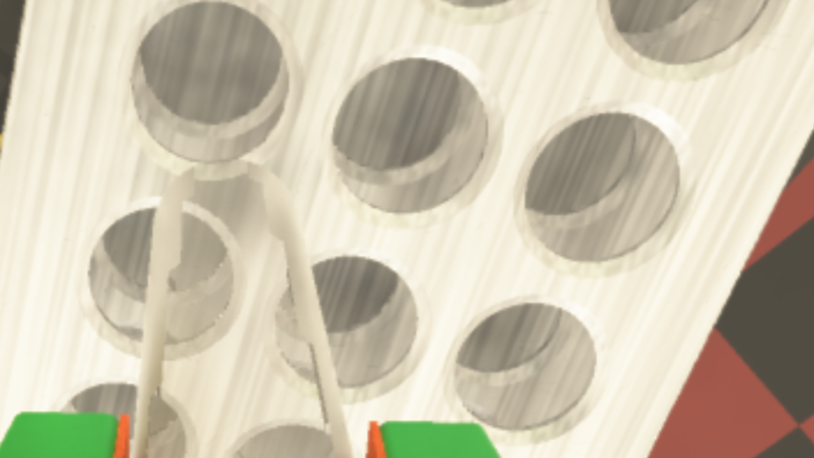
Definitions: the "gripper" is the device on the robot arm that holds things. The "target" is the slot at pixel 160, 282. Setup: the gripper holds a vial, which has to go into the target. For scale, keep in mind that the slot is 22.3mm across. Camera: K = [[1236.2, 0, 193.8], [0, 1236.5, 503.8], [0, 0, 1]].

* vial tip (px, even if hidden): (226,229)
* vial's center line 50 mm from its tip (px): (236,383)
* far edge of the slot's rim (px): (157,349)
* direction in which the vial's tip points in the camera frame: [0.00, -0.52, 0.86]
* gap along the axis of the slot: 10 mm
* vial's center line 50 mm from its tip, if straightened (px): (228,383)
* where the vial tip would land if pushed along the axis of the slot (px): (226,208)
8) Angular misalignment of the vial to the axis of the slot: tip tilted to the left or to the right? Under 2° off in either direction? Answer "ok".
ok
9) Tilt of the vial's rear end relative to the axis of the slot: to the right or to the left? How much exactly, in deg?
right, 1°
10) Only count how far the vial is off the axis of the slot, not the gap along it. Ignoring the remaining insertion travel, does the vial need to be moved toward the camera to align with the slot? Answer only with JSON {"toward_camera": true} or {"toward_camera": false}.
{"toward_camera": false}
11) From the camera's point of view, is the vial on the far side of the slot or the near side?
The near side
